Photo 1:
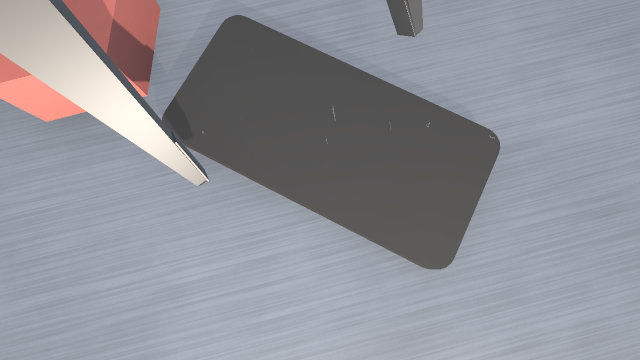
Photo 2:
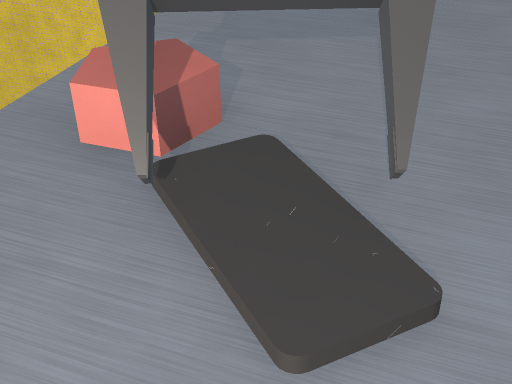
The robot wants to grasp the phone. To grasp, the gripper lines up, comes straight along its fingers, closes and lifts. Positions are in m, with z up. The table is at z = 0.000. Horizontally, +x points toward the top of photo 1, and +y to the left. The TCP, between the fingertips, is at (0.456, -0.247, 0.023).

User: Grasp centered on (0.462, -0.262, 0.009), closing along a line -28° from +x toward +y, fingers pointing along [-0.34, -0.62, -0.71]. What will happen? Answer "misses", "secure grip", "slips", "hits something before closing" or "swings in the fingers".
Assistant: secure grip
